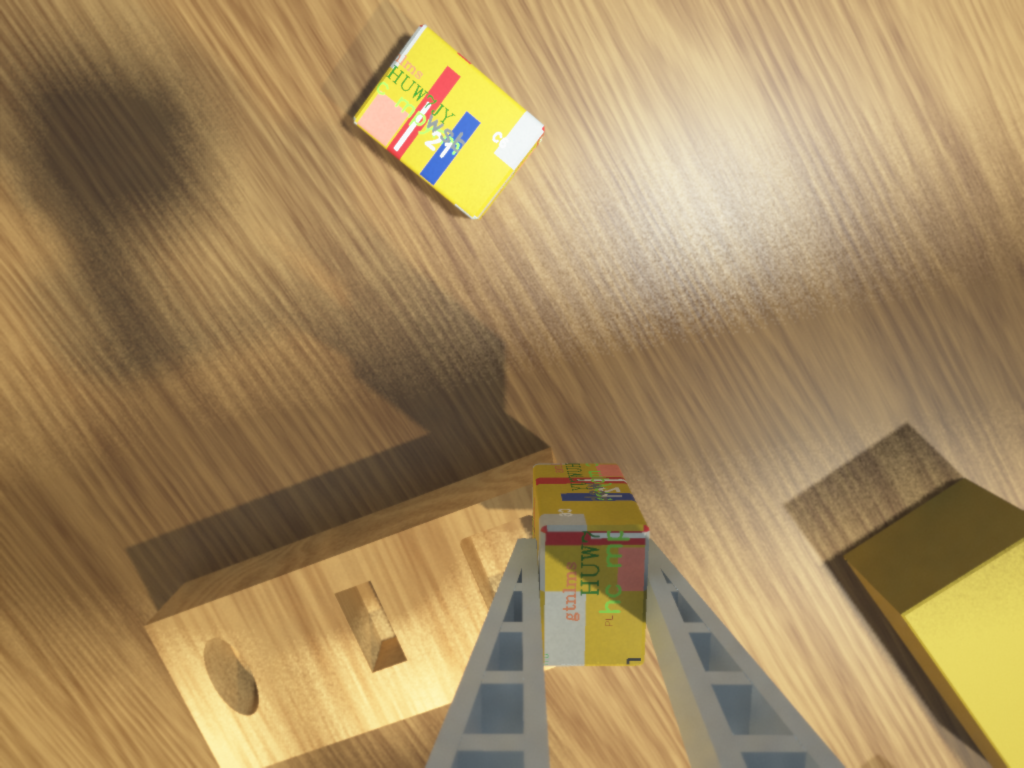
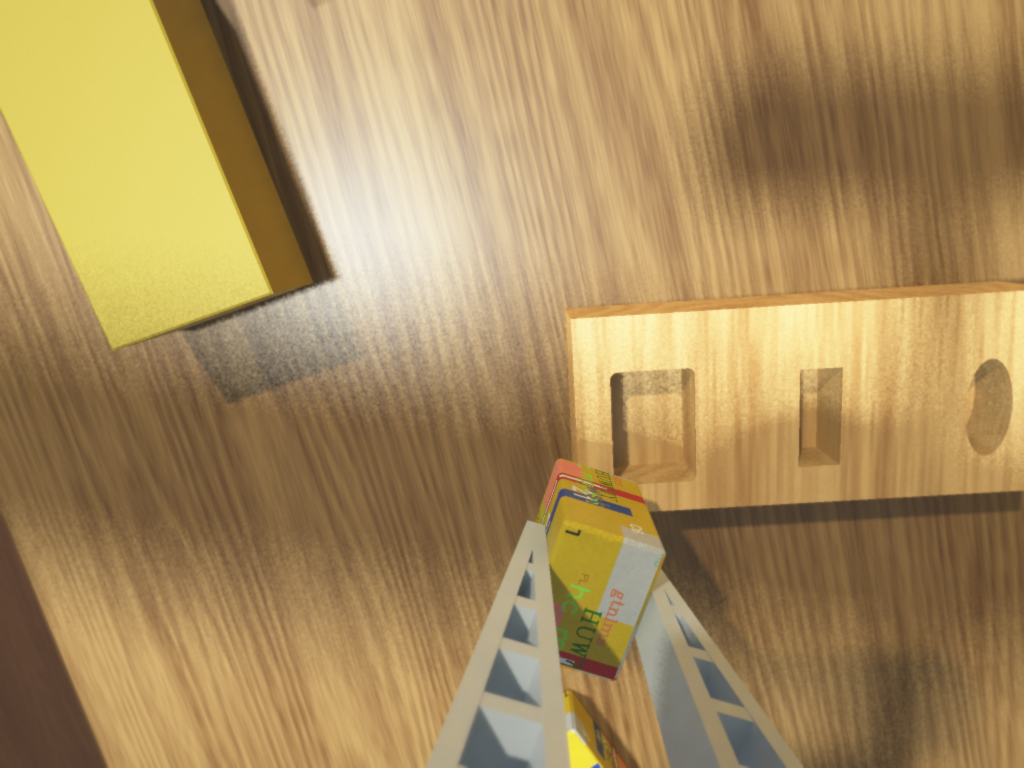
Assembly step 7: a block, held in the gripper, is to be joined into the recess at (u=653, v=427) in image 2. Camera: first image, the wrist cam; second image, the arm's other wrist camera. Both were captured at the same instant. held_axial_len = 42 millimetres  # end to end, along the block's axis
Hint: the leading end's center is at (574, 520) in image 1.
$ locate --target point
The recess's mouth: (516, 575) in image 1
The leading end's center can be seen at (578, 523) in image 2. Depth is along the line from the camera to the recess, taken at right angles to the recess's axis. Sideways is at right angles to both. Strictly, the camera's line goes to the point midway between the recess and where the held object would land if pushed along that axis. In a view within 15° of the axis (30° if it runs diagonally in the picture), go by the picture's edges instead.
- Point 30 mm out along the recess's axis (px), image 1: (515, 630)
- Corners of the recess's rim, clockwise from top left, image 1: (457, 540), (533, 513), (573, 610), (499, 636)
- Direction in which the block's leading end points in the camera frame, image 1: [-0.01, -0.20, 0.98]
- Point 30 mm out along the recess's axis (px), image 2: (676, 460)
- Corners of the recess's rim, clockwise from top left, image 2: (609, 372), (694, 367), (696, 480), (613, 485)
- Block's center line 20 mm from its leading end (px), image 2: (583, 557)
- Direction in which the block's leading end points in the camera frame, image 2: [0.03, -0.21, 0.98]
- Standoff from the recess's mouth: 20.7 mm
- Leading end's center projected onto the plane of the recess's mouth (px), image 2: (572, 495)
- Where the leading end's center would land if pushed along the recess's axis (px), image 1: (569, 492)
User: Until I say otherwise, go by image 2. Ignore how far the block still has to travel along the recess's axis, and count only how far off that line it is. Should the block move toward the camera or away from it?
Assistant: toward
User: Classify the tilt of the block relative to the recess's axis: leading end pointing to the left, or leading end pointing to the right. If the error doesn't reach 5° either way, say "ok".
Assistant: ok
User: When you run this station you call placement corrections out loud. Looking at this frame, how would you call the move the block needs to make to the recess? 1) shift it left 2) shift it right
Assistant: 2
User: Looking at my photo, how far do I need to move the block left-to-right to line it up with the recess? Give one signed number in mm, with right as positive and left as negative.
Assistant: +28.5 mm
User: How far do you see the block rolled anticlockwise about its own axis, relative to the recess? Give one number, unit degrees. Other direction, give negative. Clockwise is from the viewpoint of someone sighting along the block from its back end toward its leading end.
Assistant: -21
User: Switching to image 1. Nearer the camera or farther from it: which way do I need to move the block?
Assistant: Farther from it.
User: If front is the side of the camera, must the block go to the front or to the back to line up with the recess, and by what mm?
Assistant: To the back, 24.7 mm.
